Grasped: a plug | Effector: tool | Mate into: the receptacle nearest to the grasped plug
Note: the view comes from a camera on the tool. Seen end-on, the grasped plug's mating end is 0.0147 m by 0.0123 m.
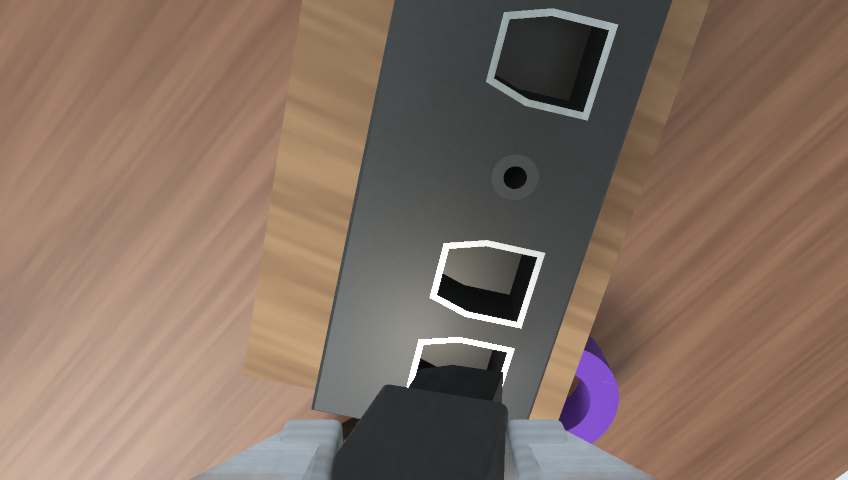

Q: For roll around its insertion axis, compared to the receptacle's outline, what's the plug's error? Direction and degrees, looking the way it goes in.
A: Counterclockwise 13°
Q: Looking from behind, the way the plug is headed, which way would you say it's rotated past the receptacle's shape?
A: Counterclockwise.
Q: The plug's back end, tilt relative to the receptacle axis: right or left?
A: Left
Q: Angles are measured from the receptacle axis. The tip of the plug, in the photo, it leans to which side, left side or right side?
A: right
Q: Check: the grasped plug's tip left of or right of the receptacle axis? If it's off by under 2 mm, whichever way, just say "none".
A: none
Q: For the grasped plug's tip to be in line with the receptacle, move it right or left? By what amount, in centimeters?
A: 0.00 cm
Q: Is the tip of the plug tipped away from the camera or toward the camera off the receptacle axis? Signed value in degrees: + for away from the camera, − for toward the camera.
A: 5
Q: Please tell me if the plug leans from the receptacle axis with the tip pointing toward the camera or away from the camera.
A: Away
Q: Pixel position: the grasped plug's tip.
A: (460, 396)
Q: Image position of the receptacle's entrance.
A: (458, 373)
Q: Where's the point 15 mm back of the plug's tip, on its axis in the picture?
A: (437, 446)
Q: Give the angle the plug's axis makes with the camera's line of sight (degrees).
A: 33
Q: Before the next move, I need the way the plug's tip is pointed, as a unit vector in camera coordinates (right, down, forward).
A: [0.29, -0.29, 0.91]
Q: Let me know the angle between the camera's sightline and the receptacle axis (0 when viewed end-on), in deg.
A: 32
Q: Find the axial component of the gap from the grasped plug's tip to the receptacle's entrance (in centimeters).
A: 0.75
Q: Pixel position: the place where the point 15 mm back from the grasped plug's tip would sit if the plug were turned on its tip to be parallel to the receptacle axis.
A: (465, 453)
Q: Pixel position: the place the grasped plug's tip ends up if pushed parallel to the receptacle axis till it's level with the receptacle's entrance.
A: (458, 373)
